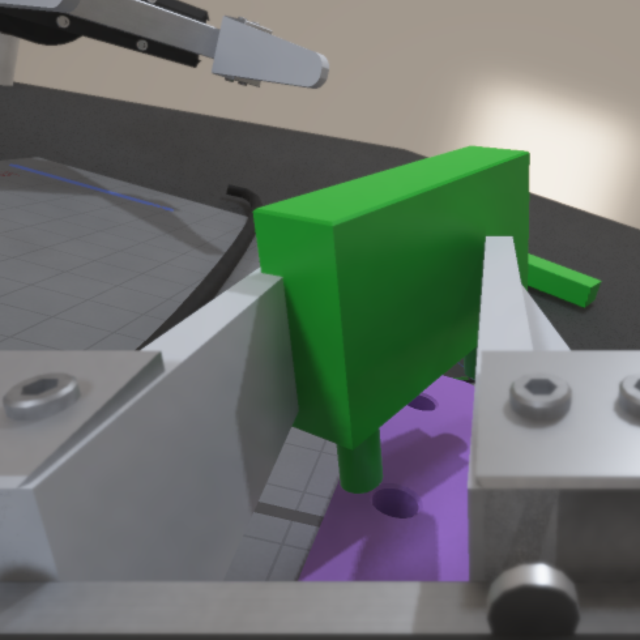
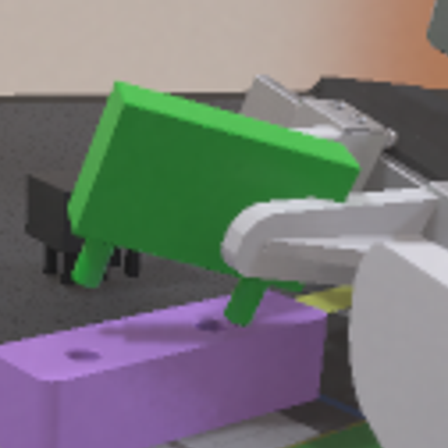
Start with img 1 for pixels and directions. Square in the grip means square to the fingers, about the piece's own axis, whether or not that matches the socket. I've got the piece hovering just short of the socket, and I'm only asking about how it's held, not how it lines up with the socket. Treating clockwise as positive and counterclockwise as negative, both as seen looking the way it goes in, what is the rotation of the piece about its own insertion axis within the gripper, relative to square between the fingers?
28°
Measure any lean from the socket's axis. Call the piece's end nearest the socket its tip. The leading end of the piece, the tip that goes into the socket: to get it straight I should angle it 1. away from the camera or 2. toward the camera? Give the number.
2
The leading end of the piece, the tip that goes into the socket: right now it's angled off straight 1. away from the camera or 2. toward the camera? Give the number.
1
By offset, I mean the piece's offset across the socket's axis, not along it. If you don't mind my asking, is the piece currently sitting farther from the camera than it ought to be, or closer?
closer
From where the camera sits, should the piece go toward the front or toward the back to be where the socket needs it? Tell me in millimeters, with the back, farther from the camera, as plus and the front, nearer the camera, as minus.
+5 mm
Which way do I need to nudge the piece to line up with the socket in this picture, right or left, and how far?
Left, 2 mm
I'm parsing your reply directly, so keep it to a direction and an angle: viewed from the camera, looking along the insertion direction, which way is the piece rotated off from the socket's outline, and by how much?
clockwise 28°
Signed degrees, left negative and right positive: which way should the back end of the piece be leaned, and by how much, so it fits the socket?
+17°
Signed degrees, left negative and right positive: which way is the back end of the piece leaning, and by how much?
-17°
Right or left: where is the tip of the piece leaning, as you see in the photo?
right
